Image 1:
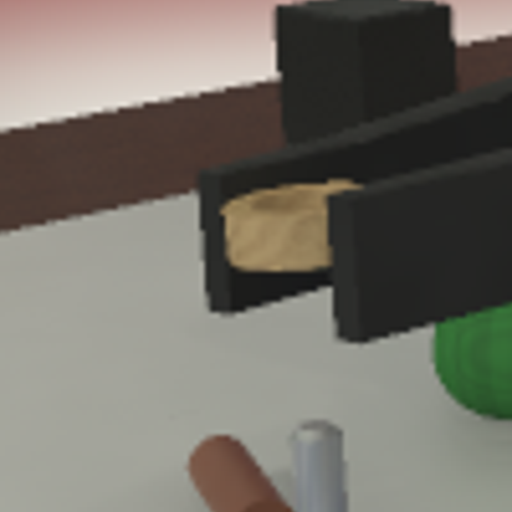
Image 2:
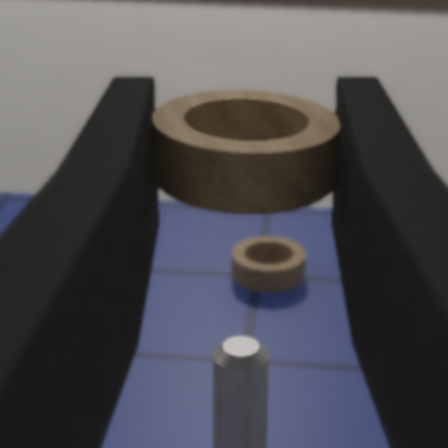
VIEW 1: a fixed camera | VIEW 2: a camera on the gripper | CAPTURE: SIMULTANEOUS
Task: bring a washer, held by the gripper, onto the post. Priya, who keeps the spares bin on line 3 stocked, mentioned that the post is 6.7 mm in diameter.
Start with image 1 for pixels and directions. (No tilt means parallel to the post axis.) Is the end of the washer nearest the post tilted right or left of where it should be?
right

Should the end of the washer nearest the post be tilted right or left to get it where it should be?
left

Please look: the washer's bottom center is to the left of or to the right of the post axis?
right

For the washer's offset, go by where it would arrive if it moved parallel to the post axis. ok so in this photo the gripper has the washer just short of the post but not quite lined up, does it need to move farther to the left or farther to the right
farther to the left

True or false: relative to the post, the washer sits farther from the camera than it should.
True

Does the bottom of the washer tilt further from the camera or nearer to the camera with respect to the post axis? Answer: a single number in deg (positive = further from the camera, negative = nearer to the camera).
-1
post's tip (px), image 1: (315, 424)
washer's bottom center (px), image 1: (309, 252)
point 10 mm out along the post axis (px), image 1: (308, 350)
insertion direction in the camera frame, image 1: [0.05, 0.96, 0.26]
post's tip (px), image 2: (241, 346)
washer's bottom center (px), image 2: (244, 177)
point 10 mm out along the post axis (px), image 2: (241, 271)
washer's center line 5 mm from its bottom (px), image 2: (245, 134)
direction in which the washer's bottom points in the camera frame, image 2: [-0.04, 0.94, 0.35]
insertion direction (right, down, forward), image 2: [-0.01, 0.93, 0.36]
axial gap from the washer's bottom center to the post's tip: 22.4 mm
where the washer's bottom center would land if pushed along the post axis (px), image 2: (242, 353)
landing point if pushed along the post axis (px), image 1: (323, 421)
